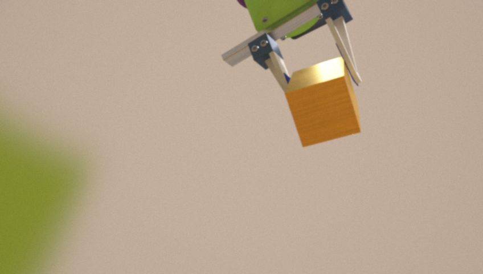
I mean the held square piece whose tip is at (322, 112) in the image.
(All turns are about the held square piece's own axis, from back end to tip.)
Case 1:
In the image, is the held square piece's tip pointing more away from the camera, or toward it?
Toward

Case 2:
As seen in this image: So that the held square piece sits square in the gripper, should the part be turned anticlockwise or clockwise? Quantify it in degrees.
12.2° anticlockwise
